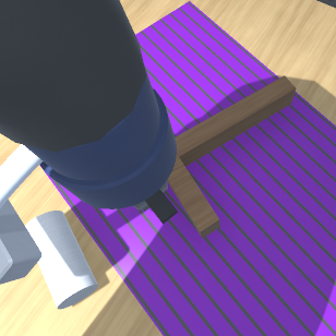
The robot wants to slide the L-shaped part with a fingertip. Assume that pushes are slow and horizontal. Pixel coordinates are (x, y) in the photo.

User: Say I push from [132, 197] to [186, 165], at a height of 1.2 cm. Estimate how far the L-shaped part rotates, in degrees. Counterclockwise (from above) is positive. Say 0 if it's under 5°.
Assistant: 0
